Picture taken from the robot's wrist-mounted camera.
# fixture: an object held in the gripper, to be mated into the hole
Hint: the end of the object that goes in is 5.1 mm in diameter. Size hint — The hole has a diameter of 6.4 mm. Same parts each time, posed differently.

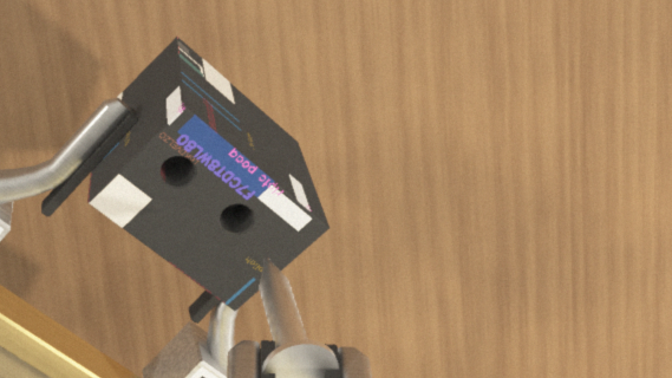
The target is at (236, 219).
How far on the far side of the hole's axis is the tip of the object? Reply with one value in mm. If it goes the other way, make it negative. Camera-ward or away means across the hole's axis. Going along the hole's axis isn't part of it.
+0.8
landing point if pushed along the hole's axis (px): (257, 218)
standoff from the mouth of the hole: 13.1 mm

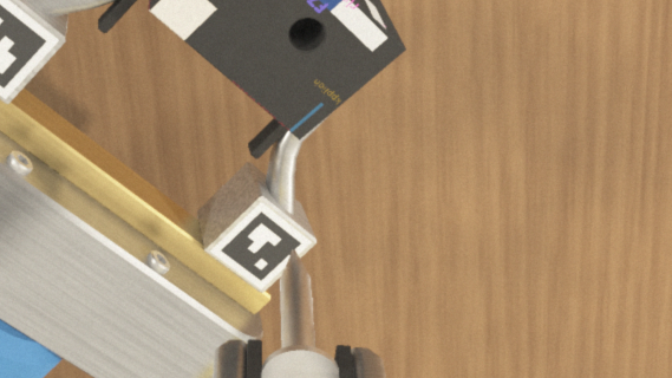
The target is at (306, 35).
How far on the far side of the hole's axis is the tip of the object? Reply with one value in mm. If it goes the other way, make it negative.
+30.5
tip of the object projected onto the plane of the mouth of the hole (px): (282, 186)
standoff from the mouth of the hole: 19.7 mm

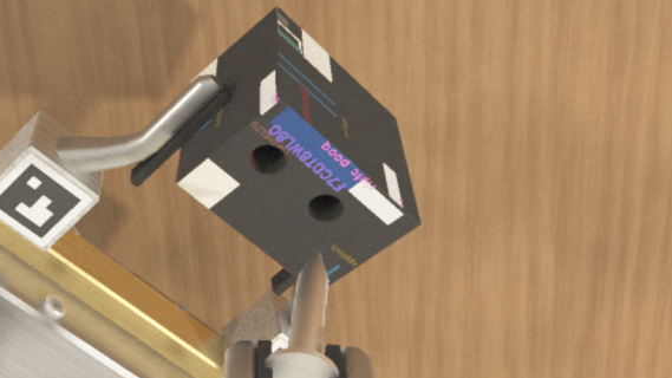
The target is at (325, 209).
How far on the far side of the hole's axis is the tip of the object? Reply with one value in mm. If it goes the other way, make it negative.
-0.5
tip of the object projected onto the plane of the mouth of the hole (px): (314, 208)
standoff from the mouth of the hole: 11.2 mm

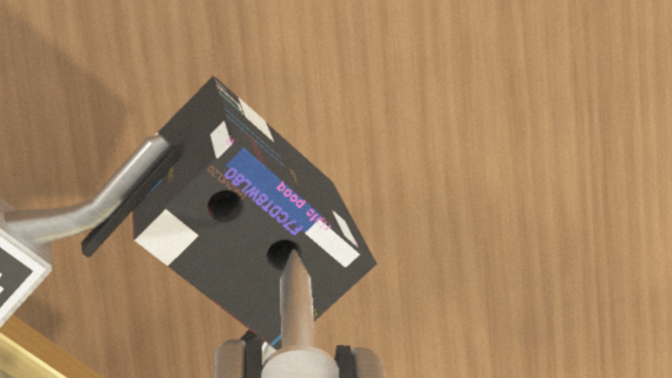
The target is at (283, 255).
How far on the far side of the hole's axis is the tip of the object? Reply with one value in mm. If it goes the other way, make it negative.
-5.2
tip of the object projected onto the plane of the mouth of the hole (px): (285, 229)
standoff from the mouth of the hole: 8.1 mm

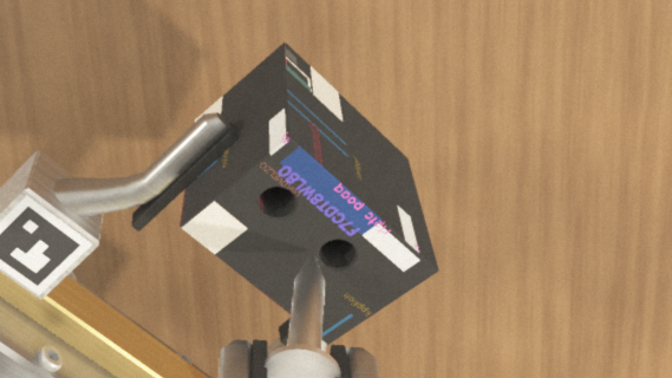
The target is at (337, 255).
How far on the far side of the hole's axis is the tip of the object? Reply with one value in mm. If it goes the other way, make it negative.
-1.3
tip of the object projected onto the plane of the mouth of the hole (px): (312, 251)
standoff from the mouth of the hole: 0.7 mm

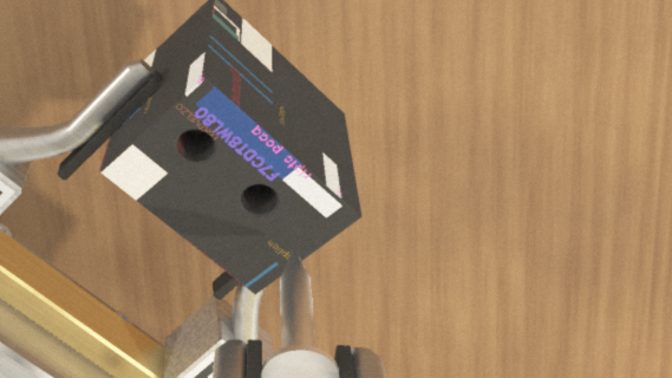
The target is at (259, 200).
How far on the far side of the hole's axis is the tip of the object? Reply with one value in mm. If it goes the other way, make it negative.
+8.1
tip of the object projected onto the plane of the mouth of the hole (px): (293, 237)
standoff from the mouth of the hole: 3.9 mm

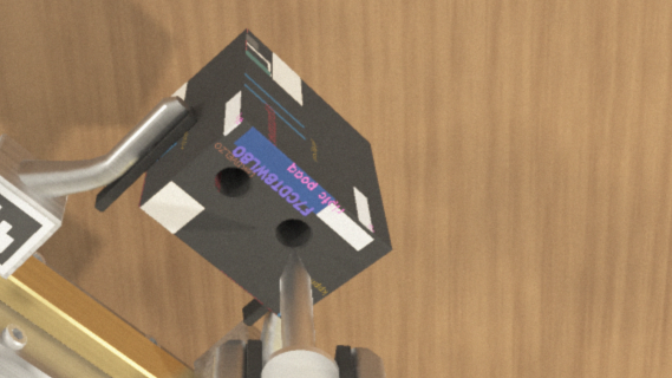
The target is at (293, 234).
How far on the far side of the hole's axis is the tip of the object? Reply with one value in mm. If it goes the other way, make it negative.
0.0
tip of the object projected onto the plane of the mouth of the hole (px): (293, 234)
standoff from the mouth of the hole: 4.7 mm

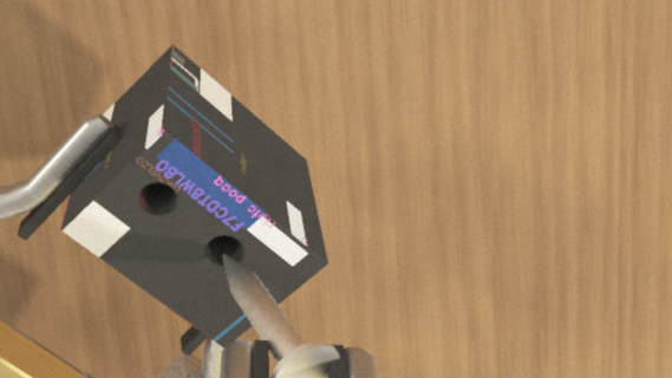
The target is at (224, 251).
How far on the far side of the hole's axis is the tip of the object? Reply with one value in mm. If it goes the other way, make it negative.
+0.5
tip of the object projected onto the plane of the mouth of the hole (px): (224, 254)
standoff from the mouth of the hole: 0.3 mm
